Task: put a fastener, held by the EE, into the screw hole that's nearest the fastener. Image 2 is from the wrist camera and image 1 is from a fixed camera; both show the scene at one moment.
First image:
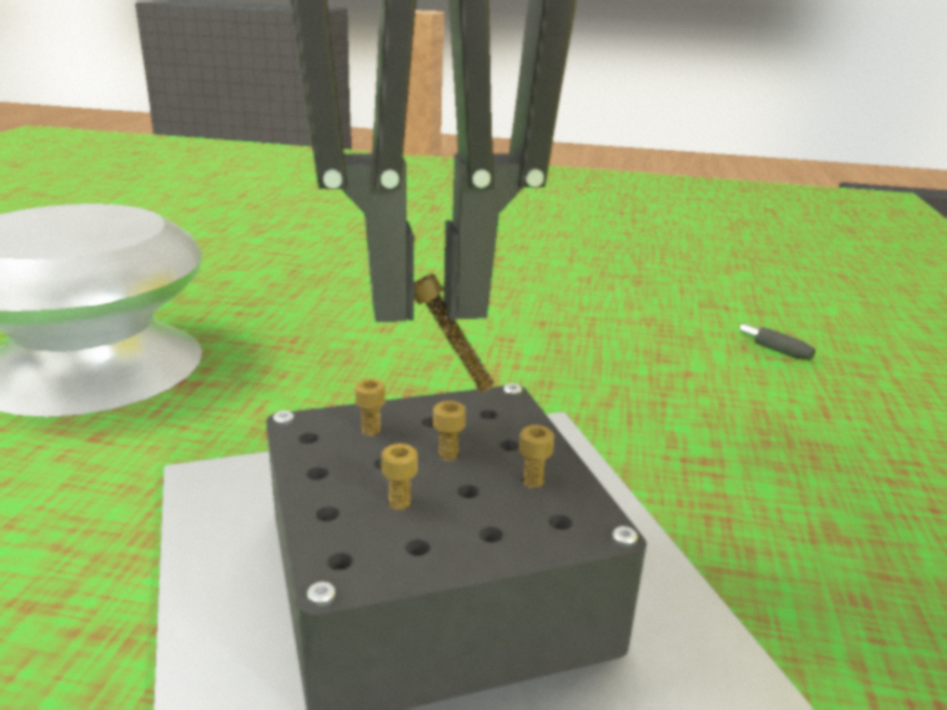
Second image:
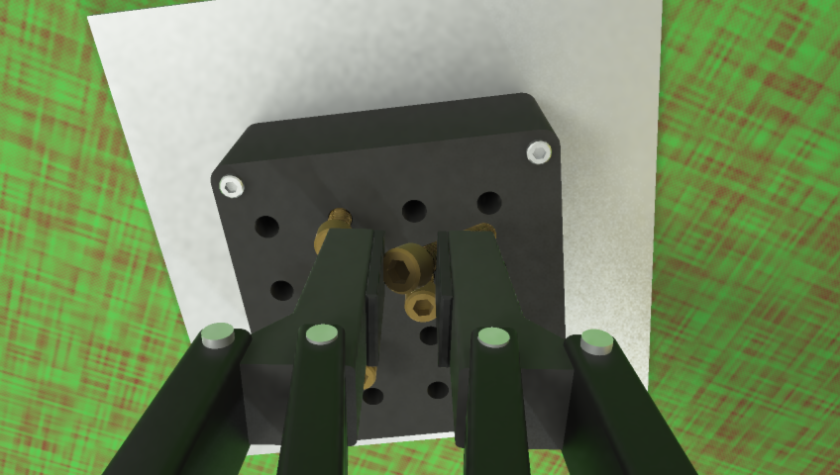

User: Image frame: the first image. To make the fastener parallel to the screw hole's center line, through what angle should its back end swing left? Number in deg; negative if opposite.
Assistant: -33

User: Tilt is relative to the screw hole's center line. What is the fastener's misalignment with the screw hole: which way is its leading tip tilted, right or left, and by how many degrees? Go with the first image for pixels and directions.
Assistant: Right, 33 degrees

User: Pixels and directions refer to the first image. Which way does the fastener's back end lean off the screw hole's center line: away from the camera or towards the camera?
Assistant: away

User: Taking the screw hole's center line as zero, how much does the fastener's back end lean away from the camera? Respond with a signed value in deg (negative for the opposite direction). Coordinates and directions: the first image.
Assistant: 5

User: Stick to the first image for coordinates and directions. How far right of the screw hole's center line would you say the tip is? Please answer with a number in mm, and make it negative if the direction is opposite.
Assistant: -1

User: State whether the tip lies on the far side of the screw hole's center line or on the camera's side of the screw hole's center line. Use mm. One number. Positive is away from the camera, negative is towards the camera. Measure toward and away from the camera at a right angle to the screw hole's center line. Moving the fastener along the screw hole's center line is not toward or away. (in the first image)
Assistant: -4

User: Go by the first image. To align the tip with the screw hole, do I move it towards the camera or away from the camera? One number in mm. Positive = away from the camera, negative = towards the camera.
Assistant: 4

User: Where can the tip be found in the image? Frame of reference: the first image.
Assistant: (487, 387)

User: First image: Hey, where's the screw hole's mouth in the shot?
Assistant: (488, 414)

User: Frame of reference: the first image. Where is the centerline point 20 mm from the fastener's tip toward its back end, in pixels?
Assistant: (454, 335)

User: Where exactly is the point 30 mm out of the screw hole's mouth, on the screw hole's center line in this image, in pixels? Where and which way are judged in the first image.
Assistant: (493, 331)

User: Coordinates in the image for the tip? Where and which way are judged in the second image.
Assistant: (485, 234)

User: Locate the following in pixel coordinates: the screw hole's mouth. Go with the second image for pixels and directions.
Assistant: (489, 203)

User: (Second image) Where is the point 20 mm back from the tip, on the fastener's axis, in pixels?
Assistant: (447, 250)

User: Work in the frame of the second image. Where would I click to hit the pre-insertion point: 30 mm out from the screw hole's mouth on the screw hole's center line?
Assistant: (501, 256)

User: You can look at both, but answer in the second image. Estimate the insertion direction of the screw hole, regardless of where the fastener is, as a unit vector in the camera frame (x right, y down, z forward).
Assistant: [0.00, -0.44, 0.90]

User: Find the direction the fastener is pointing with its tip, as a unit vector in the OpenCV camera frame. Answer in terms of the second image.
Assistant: [0.51, -0.19, 0.84]

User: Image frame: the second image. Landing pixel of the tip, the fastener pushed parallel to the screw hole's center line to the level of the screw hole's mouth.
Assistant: (481, 214)

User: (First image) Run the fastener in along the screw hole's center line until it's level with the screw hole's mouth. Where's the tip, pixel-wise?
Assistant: (485, 419)
